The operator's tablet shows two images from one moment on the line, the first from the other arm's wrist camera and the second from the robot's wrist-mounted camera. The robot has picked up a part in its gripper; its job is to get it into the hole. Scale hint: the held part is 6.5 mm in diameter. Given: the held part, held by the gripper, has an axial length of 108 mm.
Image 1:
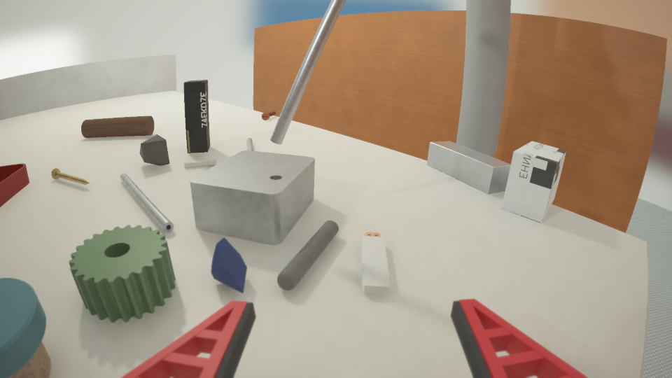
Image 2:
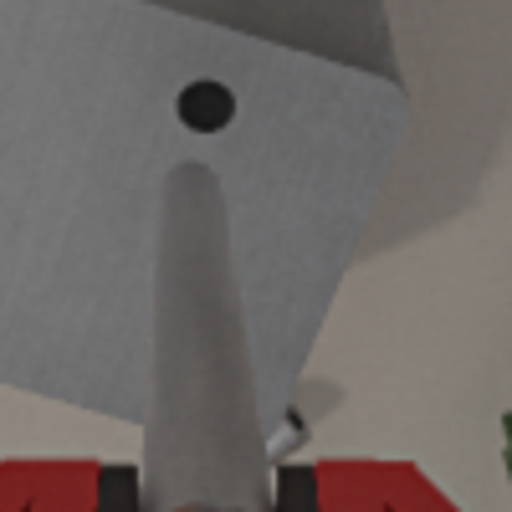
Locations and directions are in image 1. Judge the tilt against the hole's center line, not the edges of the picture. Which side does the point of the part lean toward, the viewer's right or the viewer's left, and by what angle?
The viewer's left, 21.4°
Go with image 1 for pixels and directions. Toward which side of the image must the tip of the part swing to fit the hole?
Right
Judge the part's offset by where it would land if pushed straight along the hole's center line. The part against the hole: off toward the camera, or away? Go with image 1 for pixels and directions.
away
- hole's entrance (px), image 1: (276, 177)
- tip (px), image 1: (275, 141)
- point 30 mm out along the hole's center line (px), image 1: (275, 121)
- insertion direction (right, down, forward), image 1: [-0.05, 0.93, 0.37]
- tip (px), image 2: (191, 193)
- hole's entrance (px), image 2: (206, 106)
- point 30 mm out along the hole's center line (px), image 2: (208, 251)
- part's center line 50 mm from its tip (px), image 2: (196, 294)
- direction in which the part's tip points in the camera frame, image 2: [0.04, 0.06, 1.00]
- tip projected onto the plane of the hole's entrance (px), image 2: (191, 106)
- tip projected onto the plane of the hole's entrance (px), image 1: (276, 176)
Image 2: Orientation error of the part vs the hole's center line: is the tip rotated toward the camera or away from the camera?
away
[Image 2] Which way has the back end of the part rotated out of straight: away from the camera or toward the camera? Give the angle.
Toward the camera, 21.5°
